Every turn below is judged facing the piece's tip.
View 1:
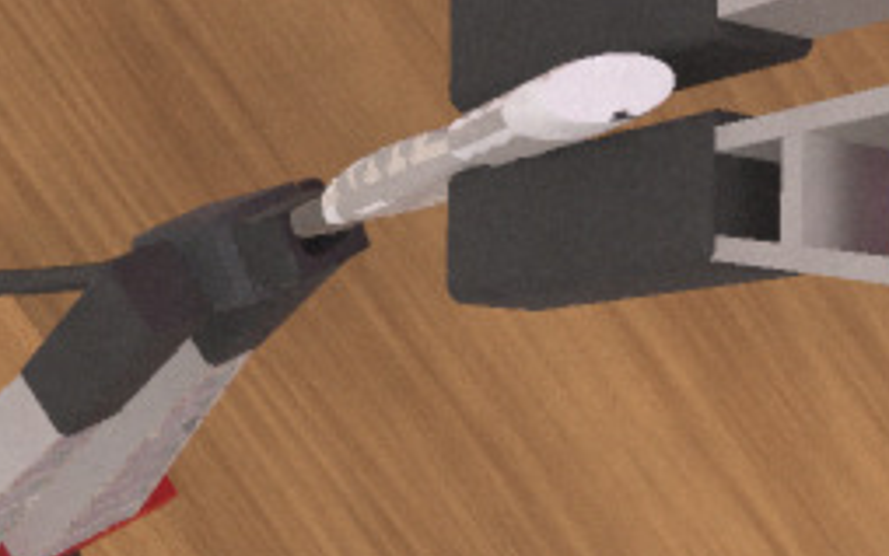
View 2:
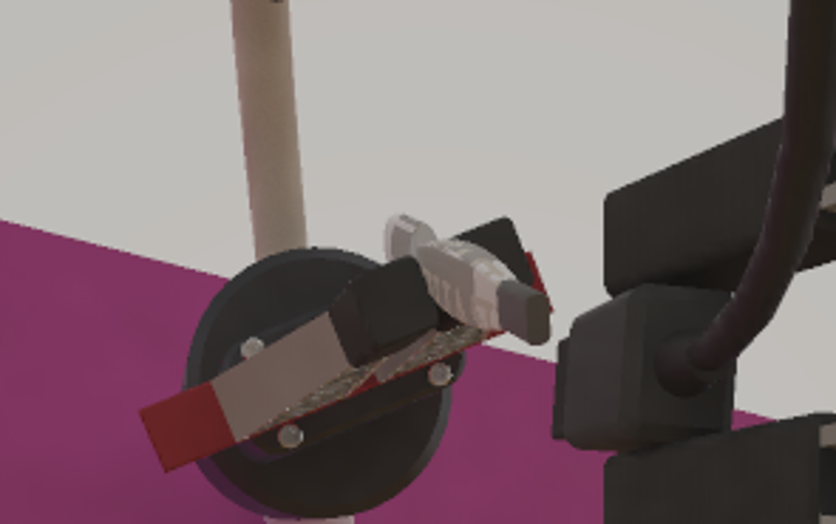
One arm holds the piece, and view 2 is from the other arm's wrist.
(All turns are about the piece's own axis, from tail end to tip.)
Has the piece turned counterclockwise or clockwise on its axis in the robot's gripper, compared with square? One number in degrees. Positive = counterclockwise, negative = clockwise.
-12
